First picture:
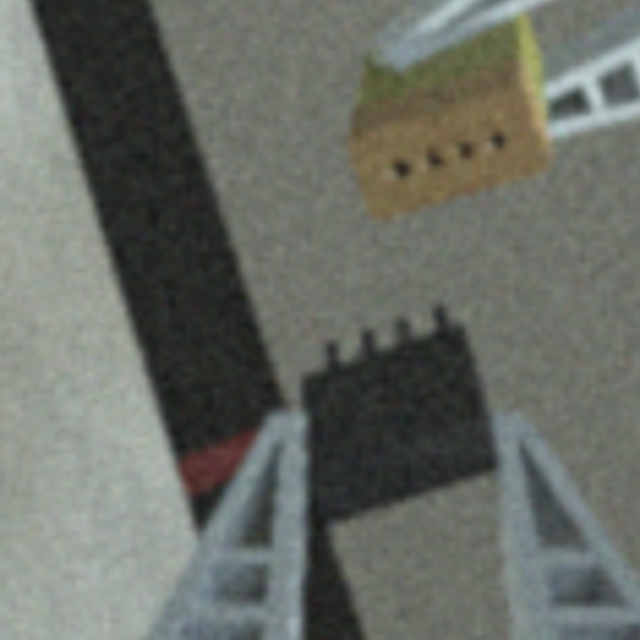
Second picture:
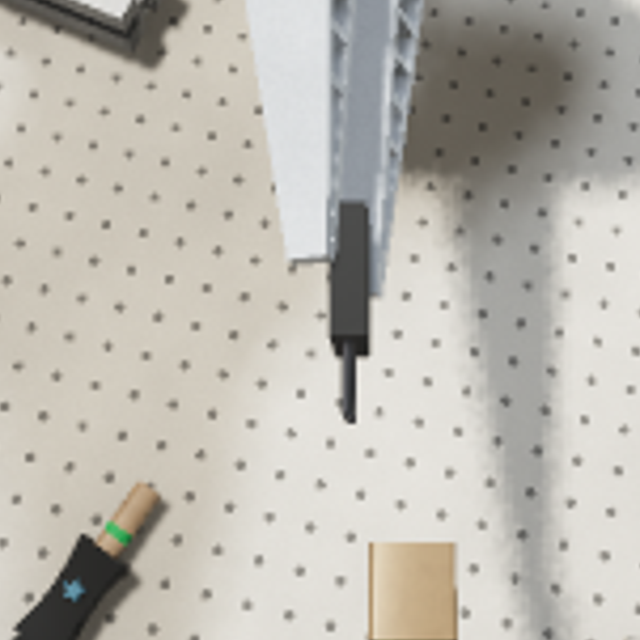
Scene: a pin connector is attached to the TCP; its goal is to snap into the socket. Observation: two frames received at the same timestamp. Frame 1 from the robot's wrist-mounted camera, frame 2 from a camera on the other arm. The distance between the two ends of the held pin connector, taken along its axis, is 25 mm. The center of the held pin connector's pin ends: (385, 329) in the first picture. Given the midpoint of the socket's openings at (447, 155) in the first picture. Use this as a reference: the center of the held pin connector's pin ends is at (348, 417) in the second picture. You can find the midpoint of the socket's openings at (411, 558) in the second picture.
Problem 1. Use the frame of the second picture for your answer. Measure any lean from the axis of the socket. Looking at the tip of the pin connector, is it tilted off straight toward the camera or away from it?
Away
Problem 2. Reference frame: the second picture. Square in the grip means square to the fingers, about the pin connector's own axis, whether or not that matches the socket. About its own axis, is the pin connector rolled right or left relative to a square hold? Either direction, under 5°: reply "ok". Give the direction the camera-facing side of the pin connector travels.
Right
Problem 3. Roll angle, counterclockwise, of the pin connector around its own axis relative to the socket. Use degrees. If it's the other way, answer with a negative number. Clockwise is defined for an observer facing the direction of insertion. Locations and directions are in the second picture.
-1
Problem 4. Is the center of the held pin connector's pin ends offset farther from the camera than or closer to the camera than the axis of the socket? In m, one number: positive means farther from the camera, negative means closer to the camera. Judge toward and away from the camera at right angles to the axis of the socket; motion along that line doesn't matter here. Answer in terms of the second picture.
0.0084
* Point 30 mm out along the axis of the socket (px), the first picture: (438, 289)
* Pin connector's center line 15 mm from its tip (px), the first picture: (395, 409)
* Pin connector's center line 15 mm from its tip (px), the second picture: (350, 295)
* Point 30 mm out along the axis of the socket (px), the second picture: (410, 297)
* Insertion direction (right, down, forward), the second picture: [-0.01, 0.87, -0.50]
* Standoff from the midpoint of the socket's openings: 0.0176 m
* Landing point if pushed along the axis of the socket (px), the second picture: (345, 570)
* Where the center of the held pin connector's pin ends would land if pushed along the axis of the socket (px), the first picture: (395, 246)
